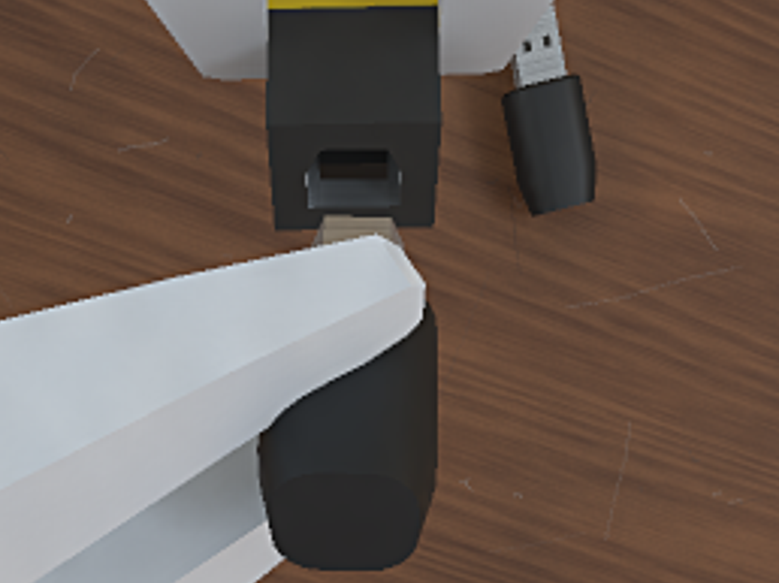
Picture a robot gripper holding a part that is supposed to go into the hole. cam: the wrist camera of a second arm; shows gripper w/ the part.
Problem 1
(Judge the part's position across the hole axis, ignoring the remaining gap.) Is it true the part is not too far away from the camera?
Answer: Yes
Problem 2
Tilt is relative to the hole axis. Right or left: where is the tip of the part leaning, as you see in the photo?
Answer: right
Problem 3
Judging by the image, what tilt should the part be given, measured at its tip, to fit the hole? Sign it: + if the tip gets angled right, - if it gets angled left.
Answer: -2°
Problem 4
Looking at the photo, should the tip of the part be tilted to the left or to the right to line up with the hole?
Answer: To the left.
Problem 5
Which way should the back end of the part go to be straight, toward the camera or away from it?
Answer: Away from the camera, by 19°.
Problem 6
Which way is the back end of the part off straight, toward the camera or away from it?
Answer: Toward the camera, by 19°.
